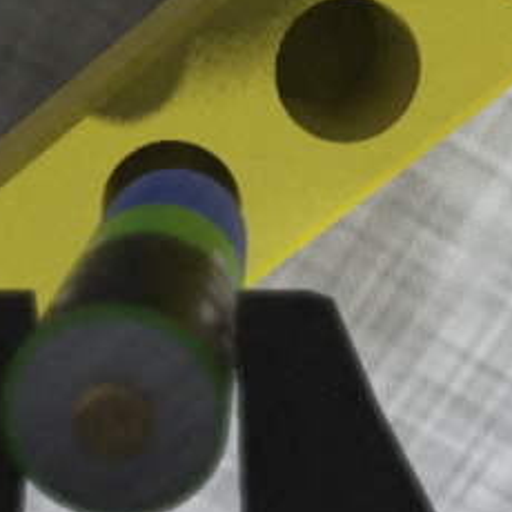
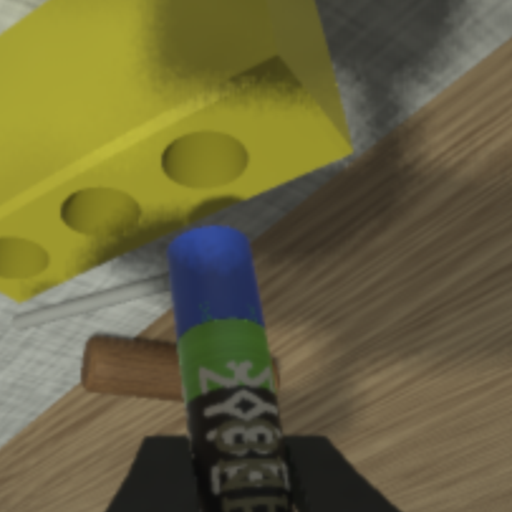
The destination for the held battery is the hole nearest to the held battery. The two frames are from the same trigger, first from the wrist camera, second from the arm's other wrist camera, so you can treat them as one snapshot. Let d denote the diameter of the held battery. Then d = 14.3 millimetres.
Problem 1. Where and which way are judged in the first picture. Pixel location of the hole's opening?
[171, 210]

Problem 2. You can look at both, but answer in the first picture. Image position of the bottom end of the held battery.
[175, 240]

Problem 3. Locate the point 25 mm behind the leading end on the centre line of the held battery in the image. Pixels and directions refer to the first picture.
[151, 308]

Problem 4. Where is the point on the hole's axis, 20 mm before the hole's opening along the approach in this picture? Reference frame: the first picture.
[170, 254]

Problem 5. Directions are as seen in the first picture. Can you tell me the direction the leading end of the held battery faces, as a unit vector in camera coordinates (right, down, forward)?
[0.07, -0.31, 0.95]

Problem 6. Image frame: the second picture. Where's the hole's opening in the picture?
[204, 161]

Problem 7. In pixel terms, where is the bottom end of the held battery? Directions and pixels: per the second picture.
[208, 249]

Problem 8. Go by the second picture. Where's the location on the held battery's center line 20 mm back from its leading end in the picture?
[224, 354]

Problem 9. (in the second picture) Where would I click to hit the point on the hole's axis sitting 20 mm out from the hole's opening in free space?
[211, 249]

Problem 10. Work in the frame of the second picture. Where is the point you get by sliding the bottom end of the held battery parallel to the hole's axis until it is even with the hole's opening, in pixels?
[201, 165]

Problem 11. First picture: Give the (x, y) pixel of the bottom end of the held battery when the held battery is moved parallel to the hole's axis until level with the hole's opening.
[175, 199]

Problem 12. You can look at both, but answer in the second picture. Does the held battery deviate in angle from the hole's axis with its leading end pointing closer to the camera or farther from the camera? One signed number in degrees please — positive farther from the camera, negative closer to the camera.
-1

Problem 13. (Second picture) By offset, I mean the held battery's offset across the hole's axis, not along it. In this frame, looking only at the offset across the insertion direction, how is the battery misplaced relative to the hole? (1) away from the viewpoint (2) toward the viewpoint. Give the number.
1

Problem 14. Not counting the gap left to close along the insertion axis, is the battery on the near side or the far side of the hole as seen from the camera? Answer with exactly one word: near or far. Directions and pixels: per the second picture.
far

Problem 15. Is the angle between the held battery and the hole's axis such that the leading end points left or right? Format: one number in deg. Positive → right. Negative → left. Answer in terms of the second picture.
-4

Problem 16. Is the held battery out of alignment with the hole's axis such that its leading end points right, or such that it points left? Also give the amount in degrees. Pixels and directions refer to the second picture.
4° left

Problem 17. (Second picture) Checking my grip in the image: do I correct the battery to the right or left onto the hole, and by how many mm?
Right, 1 mm

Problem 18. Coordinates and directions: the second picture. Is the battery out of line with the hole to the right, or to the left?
left
